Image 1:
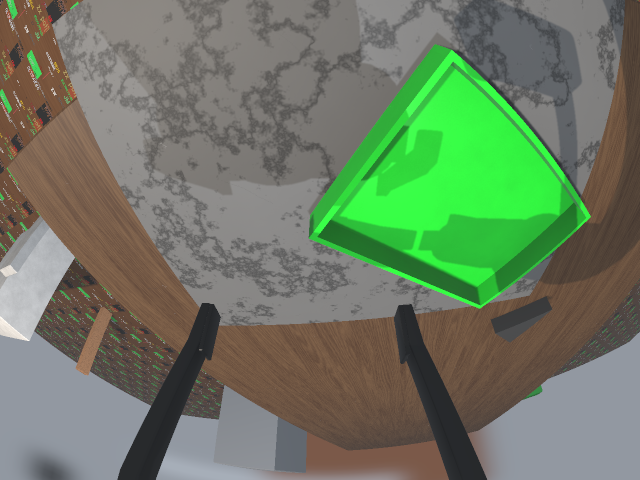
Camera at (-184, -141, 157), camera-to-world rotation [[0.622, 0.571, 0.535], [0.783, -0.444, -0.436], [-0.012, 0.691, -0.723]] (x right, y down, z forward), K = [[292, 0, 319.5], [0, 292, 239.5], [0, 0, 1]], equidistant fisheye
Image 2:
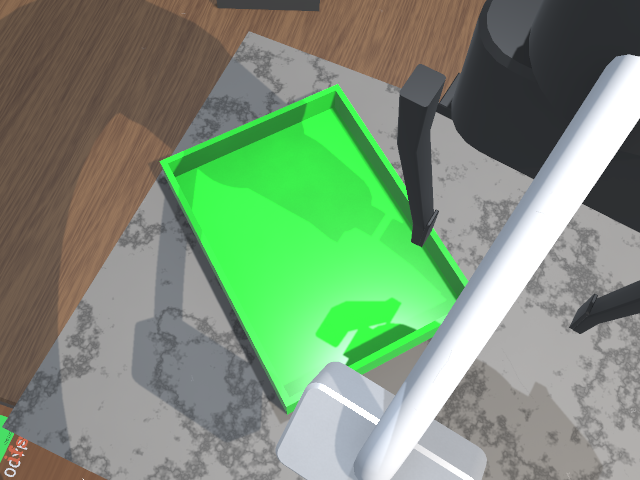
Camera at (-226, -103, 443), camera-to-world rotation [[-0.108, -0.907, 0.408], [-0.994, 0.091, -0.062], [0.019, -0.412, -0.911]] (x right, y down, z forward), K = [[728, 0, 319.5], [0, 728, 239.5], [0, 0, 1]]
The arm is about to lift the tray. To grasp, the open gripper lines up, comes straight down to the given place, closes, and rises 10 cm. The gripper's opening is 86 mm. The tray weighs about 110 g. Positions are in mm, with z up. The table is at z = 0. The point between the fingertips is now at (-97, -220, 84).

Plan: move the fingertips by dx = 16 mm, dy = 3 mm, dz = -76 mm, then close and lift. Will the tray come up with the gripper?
Yes

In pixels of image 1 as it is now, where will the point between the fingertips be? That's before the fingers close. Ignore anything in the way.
(328, 224)

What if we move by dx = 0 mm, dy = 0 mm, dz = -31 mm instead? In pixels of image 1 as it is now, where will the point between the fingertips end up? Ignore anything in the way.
(307, 264)

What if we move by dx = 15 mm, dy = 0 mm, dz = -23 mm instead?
(324, 290)

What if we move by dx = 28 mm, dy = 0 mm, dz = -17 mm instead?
(339, 308)

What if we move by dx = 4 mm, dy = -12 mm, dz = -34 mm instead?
(295, 272)

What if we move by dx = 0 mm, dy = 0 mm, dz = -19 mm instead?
(306, 280)

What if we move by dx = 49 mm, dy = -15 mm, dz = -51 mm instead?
(336, 287)

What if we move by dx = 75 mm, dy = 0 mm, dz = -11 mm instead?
(380, 345)

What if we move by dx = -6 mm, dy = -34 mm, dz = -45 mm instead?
(260, 263)
